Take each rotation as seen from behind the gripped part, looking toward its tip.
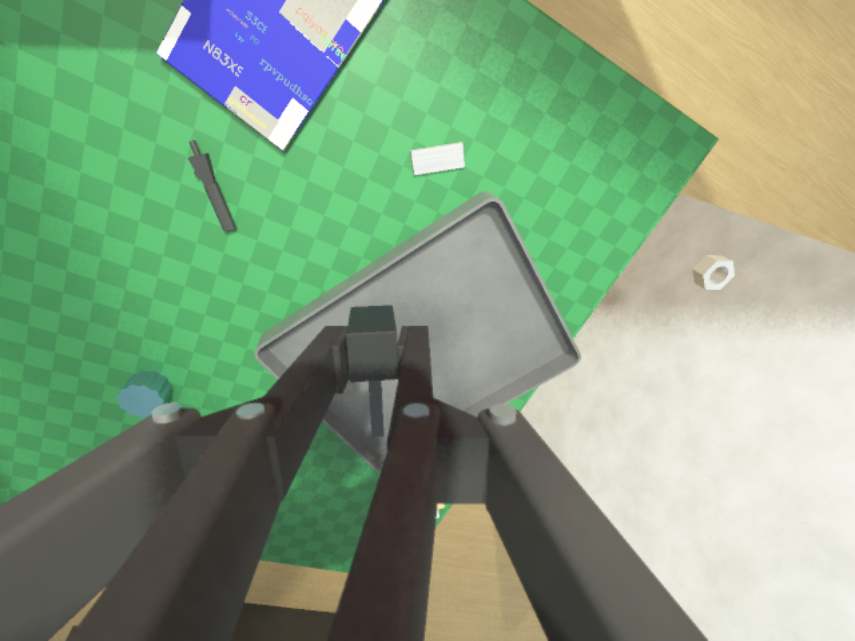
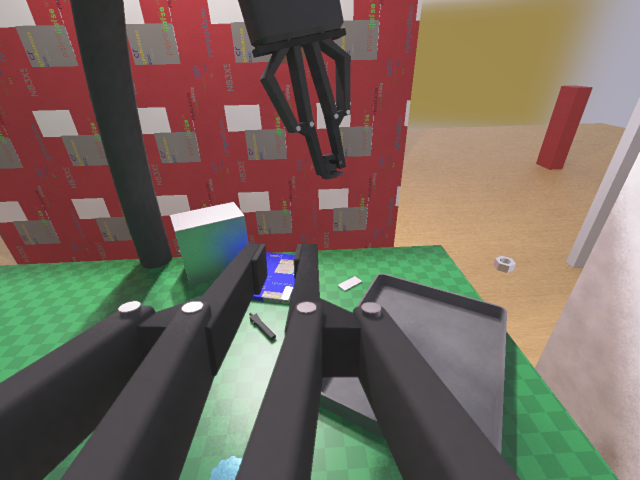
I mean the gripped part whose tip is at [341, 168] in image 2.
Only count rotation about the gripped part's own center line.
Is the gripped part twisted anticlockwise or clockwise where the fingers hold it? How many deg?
anticlockwise, 9 degrees
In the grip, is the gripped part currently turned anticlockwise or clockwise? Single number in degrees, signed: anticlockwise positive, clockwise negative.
+9
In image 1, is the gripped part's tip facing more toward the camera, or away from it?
away
